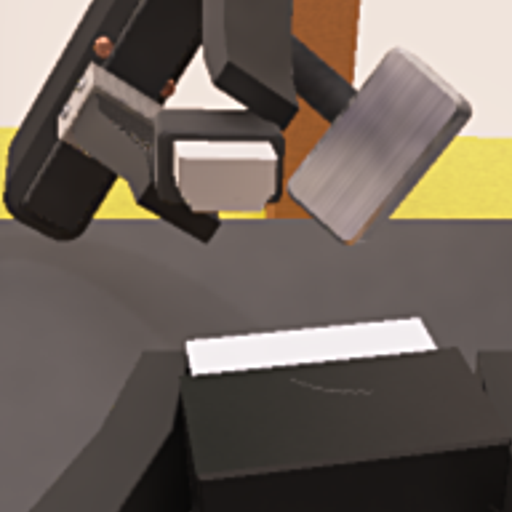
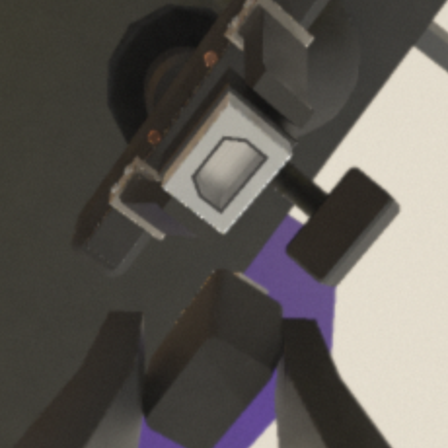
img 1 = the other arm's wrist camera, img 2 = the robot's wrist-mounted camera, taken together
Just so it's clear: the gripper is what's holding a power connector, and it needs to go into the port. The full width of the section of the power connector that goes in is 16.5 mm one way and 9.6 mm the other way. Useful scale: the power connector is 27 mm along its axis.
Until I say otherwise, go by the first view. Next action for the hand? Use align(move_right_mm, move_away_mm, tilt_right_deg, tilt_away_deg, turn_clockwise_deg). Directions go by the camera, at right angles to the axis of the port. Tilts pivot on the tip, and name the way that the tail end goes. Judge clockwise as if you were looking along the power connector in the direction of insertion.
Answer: align(0.4, 0.3, 0, -2, 5)
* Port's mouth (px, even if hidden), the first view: (305, 402)
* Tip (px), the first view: (227, 185)
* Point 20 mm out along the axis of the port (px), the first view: (277, 322)
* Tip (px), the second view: (217, 311)
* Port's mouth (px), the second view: (226, 171)
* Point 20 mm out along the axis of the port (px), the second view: (224, 201)
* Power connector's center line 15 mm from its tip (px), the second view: (212, 355)
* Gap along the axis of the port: 70 mm
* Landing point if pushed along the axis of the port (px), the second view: (225, 173)
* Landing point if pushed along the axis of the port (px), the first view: (301, 401)
